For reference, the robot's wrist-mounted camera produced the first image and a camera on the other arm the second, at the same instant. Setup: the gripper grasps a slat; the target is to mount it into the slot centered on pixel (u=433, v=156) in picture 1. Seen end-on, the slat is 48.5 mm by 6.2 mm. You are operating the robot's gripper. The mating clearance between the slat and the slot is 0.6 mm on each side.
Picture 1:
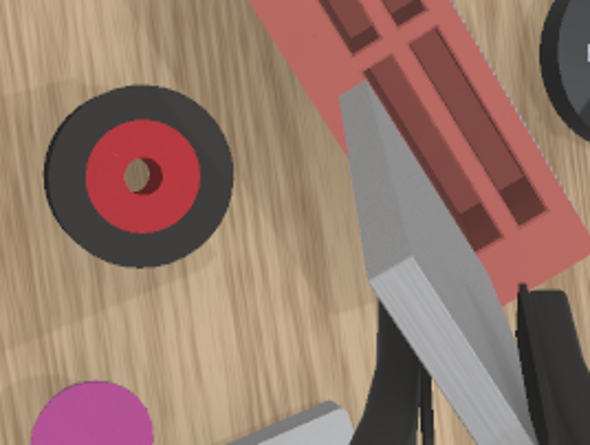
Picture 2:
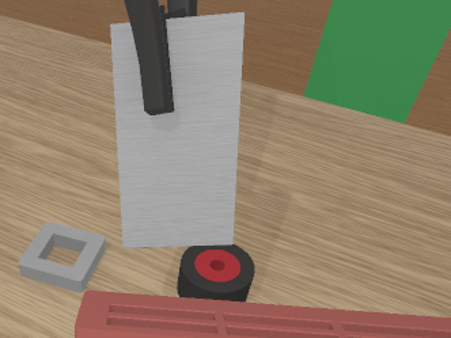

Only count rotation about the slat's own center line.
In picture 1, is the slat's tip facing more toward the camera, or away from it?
away
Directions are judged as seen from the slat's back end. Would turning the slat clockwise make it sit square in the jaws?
yes
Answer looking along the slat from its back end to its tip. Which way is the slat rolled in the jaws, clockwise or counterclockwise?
counterclockwise
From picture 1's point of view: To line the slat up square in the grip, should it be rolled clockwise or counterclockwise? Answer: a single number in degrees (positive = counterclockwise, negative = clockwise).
-31
